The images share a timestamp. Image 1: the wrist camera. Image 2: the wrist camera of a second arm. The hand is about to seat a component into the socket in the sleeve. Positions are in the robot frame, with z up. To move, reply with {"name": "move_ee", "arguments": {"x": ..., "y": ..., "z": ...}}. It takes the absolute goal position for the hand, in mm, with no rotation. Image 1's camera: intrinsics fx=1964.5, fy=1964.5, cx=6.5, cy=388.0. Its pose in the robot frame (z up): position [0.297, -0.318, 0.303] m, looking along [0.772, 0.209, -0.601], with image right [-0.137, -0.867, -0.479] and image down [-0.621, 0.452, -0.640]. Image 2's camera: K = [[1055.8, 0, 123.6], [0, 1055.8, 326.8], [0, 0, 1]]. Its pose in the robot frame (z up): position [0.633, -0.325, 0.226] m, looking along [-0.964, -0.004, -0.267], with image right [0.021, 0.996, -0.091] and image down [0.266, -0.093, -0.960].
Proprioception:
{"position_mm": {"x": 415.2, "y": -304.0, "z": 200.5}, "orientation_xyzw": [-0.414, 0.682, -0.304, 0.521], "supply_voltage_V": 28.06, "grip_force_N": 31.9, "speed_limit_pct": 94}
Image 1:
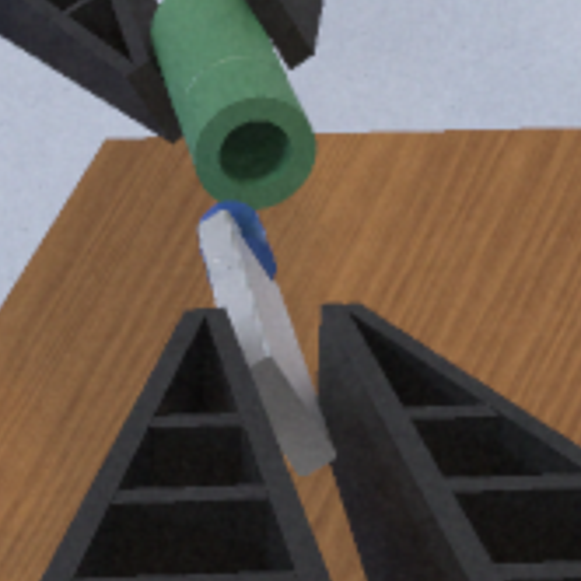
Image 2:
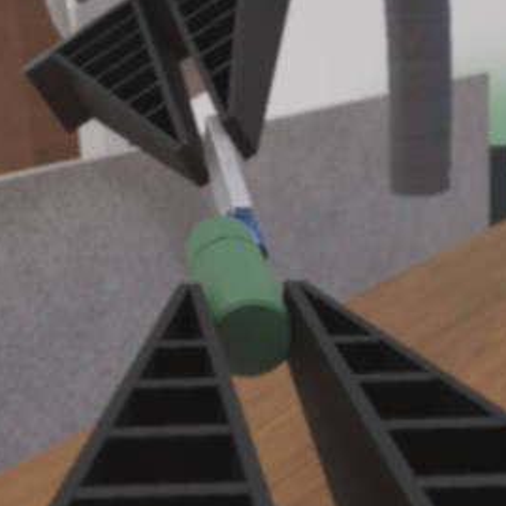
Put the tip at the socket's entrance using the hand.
{"name": "move_ee", "arguments": {"x": 420.7, "y": -309.5, "z": 203.3}}
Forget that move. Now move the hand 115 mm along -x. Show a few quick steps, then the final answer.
Now at {"x": 415.2, "y": -304.0, "z": 200.5}
Move by {"x": -115.0, "y": 0.0, "z": 0.0}
x: 415.2 - 115.0 = 300.2
y: -304.0 + 0.0 = -304.0
z: 200.5 + 0.0 = 200.5
Final answer: {"name": "move_ee", "arguments": {"x": 300.2, "y": -304.0, "z": 200.5}}
